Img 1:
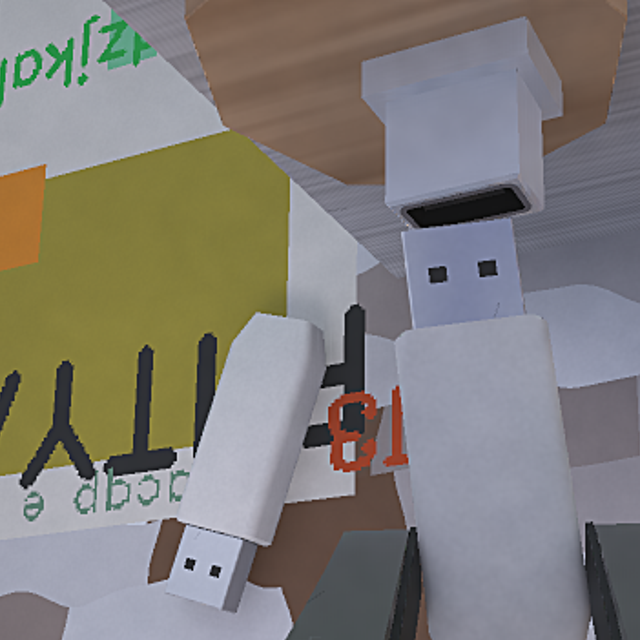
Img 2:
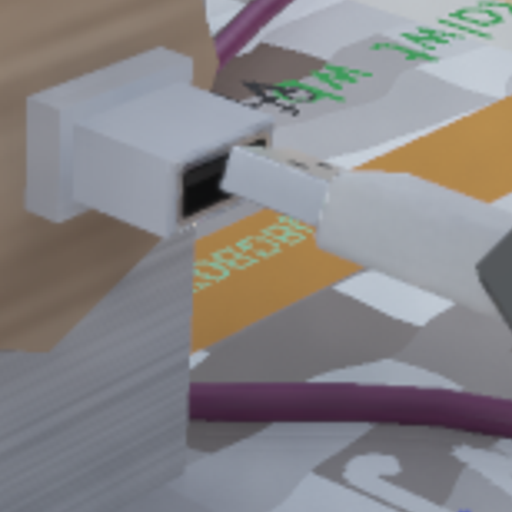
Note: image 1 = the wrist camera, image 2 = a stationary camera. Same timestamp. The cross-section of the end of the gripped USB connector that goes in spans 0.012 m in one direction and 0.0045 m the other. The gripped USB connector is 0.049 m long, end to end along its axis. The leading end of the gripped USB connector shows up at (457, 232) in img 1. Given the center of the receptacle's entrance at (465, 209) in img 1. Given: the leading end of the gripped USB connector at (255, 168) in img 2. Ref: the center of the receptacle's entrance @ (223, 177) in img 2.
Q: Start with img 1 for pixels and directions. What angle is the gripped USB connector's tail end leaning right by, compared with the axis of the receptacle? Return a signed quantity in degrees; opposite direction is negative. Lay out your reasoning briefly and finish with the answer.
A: Tip at (457, 232)
30 mm back along its center line: (493, 497)
If it were straight, that would be at (460, 498)
The difference has a component of 32.4 px right
At about 9.75 px/mm, that's 32.4 / 9.75 = 3.3 mm
Its tail end leans asin(3.3 / 30) = 6° that way, so its tip points left
So: +6
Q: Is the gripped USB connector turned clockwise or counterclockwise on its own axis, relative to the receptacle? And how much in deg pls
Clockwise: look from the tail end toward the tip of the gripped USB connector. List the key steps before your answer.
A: Across its tip, its midline runs from (402, 239) to (511, 225)
Matched to the receptacle, that would run from (407, 248) to (508, 216)
So it's rolled about 20° clockwise
So: Clockwise, 20 degrees
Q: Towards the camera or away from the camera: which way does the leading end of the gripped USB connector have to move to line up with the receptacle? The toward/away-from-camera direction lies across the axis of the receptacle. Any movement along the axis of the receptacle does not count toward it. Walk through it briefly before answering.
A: Img 1: tip at (457, 232), receptacle at (465, 209)
Img 2: tip at (255, 168), receptacle at (223, 177)
Let g be the gap along the axis, d the offset away from img 1's camera, and s the offset to the right in img 1
s ≈ -1.0 mm
In img 1 it looks 2.5 mm out along the axis: 0.87 g + 0.49 d = 2.5
In img 2 it looks -2.0 mm across the axis (down is positive): 0.99 d - 0.14 s = -2.0
Solving: g = 4.1 mm, d = -2.2 mm
So: Away
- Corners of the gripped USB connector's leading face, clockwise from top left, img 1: (400, 229), (511, 215), (511, 235), (404, 249)
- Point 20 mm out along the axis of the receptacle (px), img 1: (468, 377)
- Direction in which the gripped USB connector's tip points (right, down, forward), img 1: [-0.13, -0.97, 0.23]
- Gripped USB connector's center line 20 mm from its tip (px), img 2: (431, 236)
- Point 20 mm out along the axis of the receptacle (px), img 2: (385, 240)
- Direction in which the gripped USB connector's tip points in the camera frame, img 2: [-0.80, -0.30, 0.51]
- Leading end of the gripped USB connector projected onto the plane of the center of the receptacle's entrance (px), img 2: (224, 156)
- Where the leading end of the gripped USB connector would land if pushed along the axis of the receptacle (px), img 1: (456, 199)
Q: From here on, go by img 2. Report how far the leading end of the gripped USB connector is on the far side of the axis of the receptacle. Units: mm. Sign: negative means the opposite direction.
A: -1.3
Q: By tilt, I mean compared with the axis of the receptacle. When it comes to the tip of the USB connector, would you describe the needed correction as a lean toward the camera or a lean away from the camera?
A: Away
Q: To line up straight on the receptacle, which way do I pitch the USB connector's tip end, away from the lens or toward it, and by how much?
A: Away from the lens, 6°
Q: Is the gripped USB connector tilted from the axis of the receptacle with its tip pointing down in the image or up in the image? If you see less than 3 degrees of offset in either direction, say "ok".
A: ok
